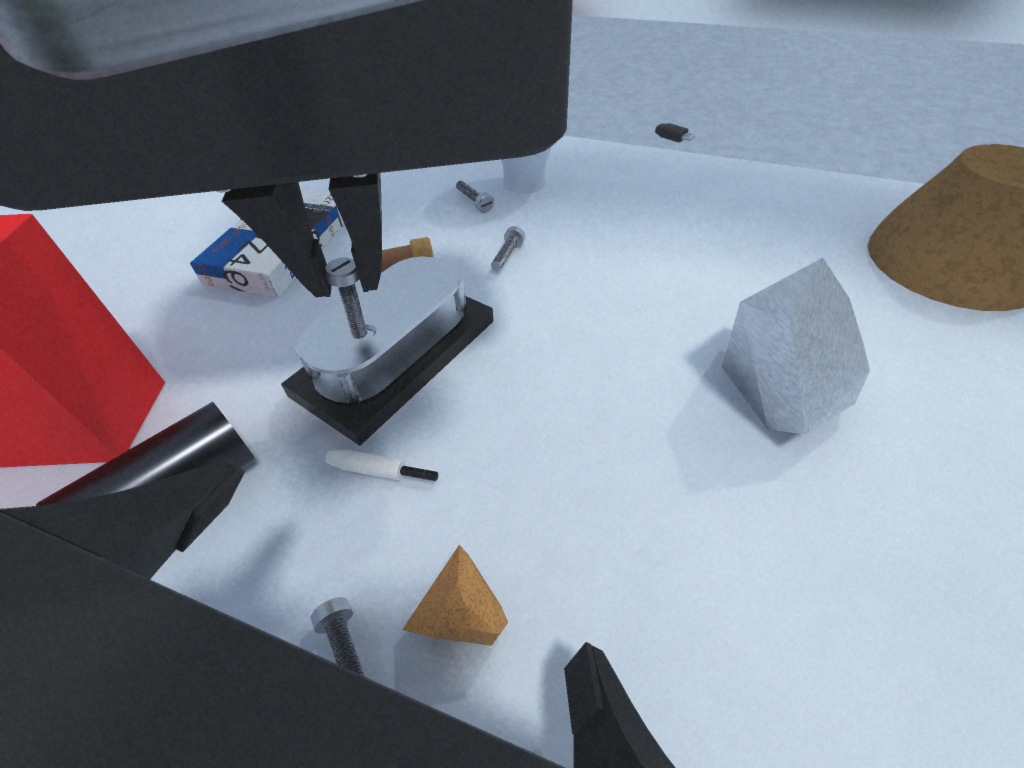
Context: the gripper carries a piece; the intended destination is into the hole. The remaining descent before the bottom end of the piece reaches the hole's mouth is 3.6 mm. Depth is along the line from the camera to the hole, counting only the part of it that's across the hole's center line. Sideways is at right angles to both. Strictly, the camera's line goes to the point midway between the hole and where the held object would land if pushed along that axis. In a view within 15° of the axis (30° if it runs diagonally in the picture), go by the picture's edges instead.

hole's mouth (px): [365, 331]
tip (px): [359, 334]
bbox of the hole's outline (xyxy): [357, 326, 373, 337]
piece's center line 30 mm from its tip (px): [341, 269]
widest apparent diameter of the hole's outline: 16 px
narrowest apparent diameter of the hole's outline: 10 px
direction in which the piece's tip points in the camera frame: [-0.01, 0.68, 0.73]
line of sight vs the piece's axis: 49.2°
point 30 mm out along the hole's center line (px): [344, 269]
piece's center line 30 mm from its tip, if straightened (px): [337, 269]
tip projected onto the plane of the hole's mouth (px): [362, 340]
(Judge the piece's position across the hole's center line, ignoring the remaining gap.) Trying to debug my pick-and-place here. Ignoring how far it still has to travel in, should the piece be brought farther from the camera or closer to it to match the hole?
Farther
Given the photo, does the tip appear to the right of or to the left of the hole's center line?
left
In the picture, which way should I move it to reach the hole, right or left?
right
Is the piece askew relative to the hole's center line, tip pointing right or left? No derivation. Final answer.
left
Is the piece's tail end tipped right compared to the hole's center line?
yes
